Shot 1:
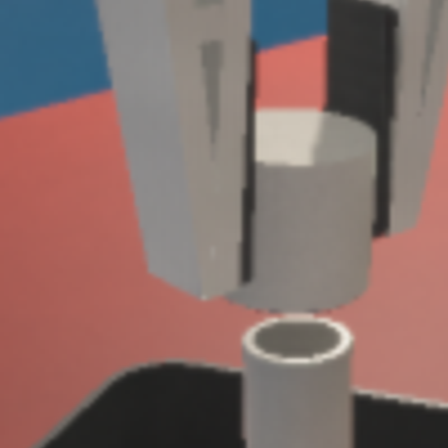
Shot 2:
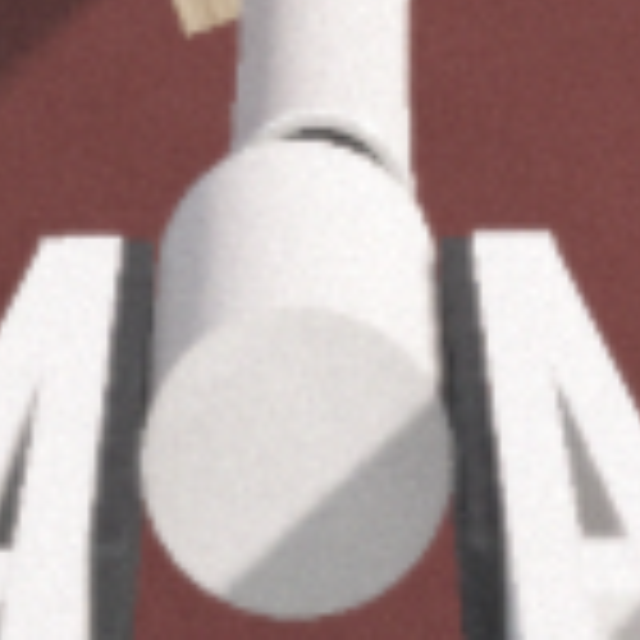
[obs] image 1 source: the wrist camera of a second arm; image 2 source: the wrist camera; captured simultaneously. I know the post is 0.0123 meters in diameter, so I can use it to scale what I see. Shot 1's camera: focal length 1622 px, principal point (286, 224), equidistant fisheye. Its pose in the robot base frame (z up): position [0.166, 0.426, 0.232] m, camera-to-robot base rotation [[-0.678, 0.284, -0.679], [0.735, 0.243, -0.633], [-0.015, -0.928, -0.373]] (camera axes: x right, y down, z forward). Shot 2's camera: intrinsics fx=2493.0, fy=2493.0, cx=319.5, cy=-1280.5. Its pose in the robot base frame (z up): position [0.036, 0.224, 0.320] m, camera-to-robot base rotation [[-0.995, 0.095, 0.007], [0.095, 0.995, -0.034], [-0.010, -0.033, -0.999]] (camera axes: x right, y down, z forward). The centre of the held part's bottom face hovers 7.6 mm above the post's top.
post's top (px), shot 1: (297, 338)
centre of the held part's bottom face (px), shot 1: (289, 280)
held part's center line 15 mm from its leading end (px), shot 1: (292, 150)
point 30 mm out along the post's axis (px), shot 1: (294, 79)
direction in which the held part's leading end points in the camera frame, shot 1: [-0.03, 0.92, 0.38]
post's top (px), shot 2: (319, 205)
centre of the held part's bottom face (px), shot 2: (296, 276)
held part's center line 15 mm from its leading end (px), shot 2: (297, 441)
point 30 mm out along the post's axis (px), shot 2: (313, 517)
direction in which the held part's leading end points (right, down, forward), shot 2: [-0.01, 0.00, 1.00]
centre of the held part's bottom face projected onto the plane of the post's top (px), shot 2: (298, 209)
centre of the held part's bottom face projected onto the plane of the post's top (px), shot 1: (290, 342)

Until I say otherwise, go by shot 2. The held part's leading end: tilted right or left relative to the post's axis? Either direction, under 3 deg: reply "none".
none
